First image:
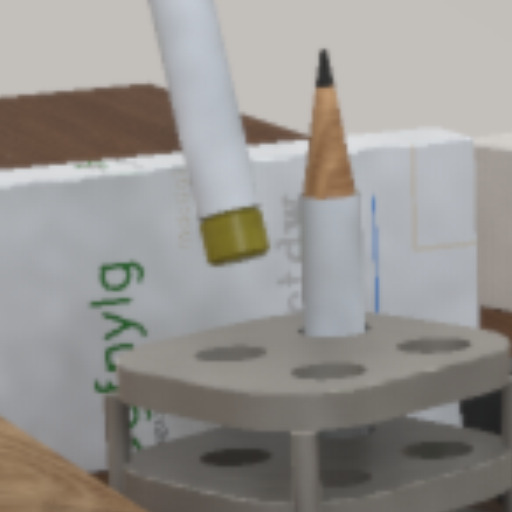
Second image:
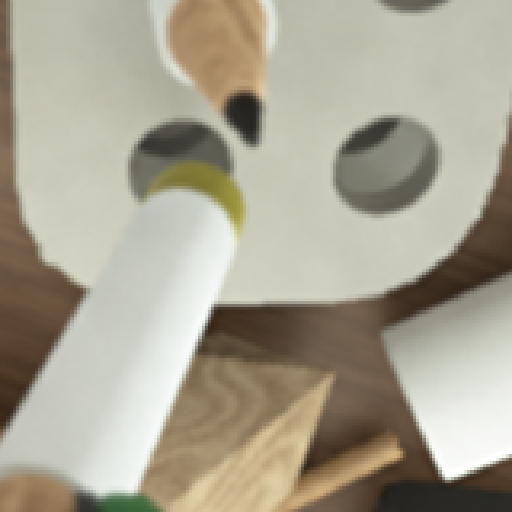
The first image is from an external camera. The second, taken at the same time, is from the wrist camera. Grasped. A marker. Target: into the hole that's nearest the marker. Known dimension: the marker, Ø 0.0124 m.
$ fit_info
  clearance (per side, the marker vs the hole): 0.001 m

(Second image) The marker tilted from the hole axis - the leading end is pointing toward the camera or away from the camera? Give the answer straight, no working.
Away
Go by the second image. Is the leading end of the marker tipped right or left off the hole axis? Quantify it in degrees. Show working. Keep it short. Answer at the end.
Leading end at (197, 206)
50 mm back along its center line: (86, 429)
If it were straight, that would be at (252, 455)
The difference has a component of 155.5 px left
At about 11.09 px/mm, that's 155.5 / 11.09 = 14.0 mm
Its tail end leans asin(14.0 / 50) = 16° that way, so its leading end points right
Final answer: Right, 16 degrees
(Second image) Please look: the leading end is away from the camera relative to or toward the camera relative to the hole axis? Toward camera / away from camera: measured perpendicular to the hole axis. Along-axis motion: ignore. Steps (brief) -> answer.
The second image: leading end at (197, 206), hole at (180, 170)
The first image: leading end at (239, 260), hole at (230, 353)
Let g be the gap along the axis, d the offset away from the second image's camera, and s the offset to the right in the second image
s ≈ 1.1 mm
In the second image it looks 4.8 mm out along the axis: 0.43 g + 0.9 d - 0.01 s = 4.8
In the first image it looks 17.8 mm out along the axis: 0.98 g - 0.17 d - 0.12 s = 17.8
Solving: g = 17.8 mm, d = -3.1 mm
Final answer: Toward
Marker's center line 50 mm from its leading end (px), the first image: (182, 6)
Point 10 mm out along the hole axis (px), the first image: (227, 303)
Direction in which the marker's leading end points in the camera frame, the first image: [0.22, 0.97, 0.04]
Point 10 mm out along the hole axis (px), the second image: (186, 203)
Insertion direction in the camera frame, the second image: [0.01, -0.60, 0.80]
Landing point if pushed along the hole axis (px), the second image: (183, 147)
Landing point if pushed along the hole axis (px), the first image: (244, 351)
